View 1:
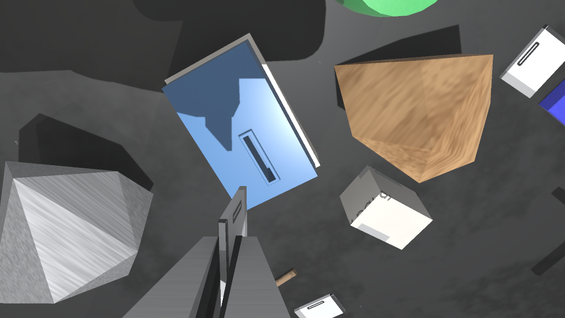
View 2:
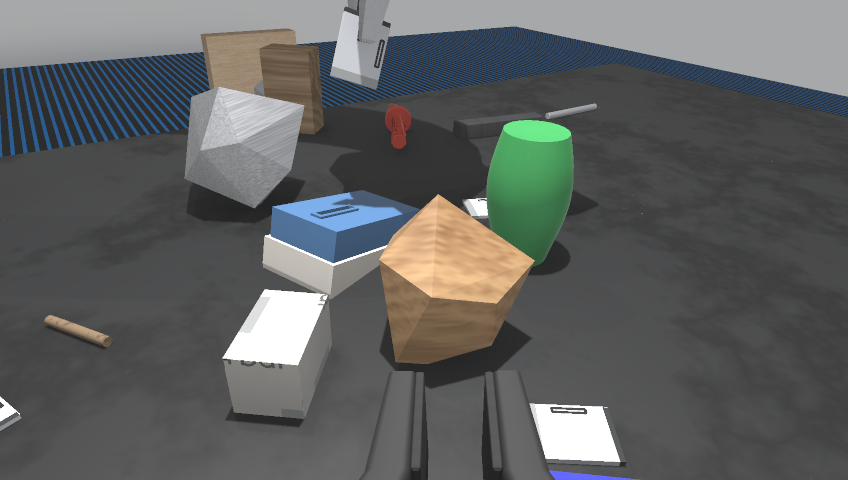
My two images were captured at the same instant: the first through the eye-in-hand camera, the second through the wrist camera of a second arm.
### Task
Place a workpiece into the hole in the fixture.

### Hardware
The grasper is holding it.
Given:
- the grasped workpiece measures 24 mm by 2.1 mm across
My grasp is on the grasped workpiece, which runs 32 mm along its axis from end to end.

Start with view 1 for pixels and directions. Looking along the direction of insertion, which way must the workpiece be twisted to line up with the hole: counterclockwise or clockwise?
counterclockwise

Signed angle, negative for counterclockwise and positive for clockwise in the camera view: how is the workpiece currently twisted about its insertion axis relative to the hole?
28°

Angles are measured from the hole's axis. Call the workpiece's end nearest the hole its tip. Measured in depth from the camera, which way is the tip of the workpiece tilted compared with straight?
Away from the camera

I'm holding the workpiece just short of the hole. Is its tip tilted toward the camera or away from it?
Away from the camera.

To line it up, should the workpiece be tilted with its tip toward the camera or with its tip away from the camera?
Tilt it 8° with its tip toward the camera.

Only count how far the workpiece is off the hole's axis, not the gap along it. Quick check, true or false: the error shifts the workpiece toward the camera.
True

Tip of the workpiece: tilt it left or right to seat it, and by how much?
Left by 6°

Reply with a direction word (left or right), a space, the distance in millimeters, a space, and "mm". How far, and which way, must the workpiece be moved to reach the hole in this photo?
right 3 mm

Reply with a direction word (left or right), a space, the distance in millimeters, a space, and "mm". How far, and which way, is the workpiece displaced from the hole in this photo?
left 3 mm

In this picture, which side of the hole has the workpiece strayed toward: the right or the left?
It has strayed toward the left.
